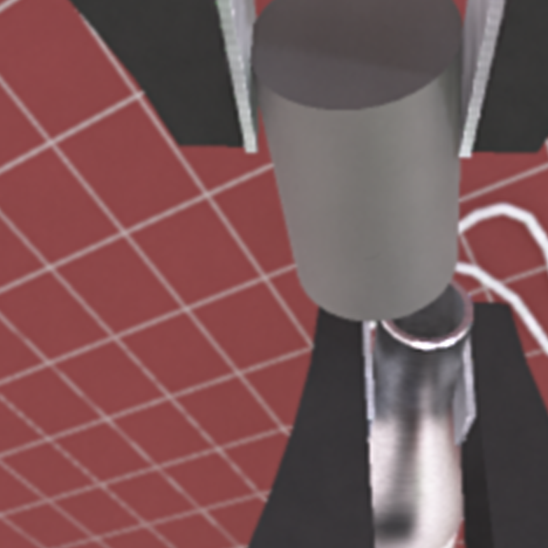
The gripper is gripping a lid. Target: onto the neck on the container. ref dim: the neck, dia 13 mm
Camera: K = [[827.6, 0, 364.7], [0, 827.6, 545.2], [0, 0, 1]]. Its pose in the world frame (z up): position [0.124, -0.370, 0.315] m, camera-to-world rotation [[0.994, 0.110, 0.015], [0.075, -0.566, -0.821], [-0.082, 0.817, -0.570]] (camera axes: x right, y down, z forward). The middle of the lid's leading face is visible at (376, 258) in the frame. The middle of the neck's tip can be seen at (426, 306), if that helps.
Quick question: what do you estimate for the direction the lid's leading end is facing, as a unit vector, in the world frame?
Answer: [0.14, -0.97, -0.19]
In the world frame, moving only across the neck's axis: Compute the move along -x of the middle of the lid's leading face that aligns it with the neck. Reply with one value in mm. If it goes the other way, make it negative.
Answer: -7.2
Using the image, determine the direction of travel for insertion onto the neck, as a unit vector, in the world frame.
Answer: [0.00, -0.98, -0.18]
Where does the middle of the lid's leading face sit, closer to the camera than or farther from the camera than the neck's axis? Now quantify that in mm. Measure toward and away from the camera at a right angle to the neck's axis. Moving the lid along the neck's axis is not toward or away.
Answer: closer, 4.2 mm
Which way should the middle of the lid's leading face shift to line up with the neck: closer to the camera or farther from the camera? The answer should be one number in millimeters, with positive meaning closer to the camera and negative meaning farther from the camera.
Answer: -4.2
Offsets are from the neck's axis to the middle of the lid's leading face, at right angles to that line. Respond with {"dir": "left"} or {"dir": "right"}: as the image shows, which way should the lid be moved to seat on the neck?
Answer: {"dir": "right"}
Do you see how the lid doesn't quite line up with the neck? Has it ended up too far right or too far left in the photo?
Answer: It's ended up too far left.
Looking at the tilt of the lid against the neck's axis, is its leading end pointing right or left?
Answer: right
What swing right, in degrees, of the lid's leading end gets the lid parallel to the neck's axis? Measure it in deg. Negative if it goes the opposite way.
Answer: -8
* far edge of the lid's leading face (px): (386, 198)
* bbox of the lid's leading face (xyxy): [297, 198, 457, 323]
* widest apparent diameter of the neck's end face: 96 px
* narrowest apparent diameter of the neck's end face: 76 px
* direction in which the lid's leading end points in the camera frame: [0.09, 0.41, 0.91]
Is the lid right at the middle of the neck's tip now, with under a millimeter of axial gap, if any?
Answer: no
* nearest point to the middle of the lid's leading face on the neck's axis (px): (438, 240)
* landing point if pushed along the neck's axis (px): (370, 324)
